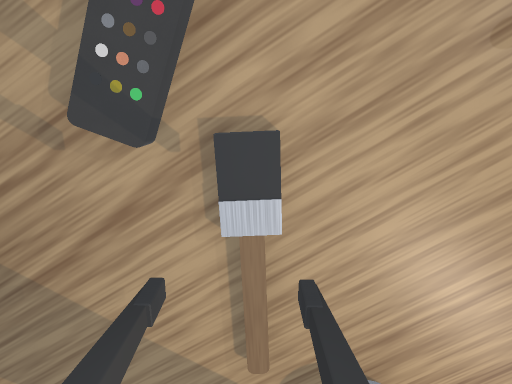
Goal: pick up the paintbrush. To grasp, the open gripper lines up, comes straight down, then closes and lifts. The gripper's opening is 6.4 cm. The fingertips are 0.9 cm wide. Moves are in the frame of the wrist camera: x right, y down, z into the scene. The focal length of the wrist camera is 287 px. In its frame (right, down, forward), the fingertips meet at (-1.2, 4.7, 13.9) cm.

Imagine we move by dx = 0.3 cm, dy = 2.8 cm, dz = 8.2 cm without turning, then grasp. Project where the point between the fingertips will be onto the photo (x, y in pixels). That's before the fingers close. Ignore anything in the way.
(244, 289)

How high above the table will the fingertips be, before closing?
0.7 cm

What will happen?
It's held firmly, and lifts cleanly.

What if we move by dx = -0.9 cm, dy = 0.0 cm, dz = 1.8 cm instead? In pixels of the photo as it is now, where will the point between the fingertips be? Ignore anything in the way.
(218, 277)

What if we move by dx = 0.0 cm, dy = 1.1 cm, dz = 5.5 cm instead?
(238, 277)

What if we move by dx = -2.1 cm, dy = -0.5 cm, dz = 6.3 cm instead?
(209, 251)

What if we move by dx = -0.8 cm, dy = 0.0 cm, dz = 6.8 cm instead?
(229, 257)

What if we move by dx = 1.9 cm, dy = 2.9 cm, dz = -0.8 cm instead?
(272, 357)

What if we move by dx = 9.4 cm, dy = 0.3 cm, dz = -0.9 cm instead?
(439, 302)

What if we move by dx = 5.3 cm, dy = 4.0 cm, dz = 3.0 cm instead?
(325, 338)

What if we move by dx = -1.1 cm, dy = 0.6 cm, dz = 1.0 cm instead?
(211, 294)
